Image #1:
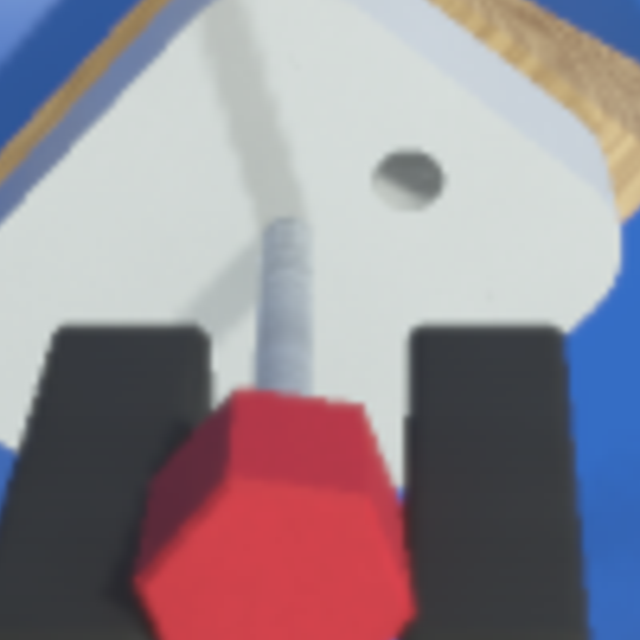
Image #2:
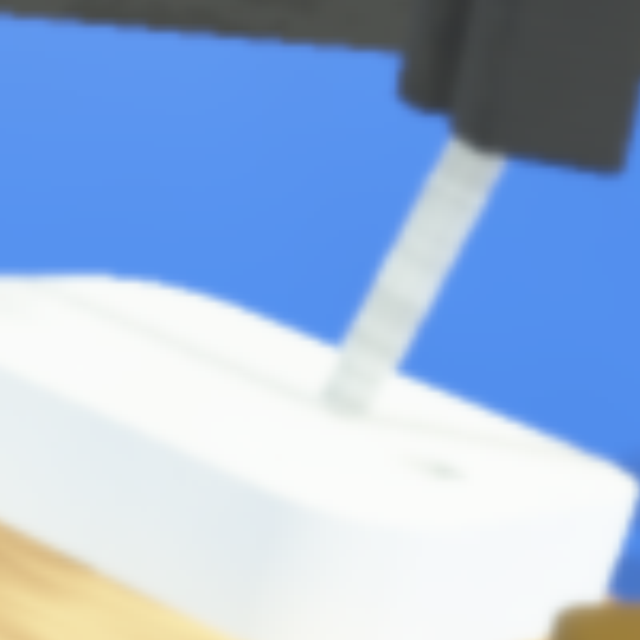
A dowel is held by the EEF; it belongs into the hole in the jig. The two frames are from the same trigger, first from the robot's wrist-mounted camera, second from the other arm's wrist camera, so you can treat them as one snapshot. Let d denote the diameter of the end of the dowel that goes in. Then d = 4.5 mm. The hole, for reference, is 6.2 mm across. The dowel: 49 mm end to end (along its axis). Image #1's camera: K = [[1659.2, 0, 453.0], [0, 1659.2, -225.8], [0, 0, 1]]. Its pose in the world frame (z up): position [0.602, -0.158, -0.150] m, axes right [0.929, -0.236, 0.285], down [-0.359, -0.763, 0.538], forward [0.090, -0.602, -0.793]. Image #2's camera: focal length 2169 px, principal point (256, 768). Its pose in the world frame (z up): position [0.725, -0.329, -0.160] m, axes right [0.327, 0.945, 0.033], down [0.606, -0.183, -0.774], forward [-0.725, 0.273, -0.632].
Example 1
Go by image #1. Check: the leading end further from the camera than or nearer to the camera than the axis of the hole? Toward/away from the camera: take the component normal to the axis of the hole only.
Further
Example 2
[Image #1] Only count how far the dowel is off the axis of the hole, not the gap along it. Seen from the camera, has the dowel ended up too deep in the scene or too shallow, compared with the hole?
Too deep
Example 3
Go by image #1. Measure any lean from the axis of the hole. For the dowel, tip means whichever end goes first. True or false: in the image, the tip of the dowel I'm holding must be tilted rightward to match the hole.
True
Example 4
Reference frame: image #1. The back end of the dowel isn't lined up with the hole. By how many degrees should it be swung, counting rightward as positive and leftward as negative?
-3°
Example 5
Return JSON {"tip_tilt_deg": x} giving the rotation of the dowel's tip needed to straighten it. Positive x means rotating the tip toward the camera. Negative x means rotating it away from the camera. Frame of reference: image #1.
{"tip_tilt_deg": 12}
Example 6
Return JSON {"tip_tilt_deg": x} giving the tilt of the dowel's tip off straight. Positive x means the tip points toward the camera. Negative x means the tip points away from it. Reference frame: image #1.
{"tip_tilt_deg": -12}
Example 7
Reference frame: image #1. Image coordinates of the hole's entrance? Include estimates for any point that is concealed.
(408, 180)
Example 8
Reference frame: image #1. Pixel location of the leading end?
(287, 240)
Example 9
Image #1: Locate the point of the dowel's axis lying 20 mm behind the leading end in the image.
(284, 354)
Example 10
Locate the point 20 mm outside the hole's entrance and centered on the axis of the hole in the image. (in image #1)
(408, 335)
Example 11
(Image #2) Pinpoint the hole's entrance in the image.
(427, 465)
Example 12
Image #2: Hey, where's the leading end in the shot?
(343, 405)
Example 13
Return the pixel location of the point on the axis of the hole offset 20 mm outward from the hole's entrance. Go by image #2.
(506, 200)
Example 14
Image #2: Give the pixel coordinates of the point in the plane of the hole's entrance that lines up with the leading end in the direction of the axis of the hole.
(341, 413)
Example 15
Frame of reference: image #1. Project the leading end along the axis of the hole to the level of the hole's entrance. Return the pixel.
(288, 236)
